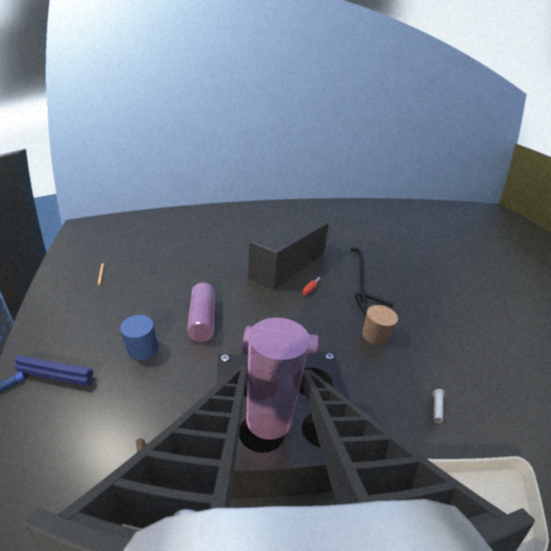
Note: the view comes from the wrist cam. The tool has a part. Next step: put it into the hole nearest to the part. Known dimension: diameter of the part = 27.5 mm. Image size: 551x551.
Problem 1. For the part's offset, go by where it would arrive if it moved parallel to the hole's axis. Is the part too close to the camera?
No.
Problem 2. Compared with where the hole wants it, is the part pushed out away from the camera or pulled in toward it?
Pushed out
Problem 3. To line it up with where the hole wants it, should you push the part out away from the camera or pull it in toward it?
Pull in
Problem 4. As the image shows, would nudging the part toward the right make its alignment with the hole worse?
Yes
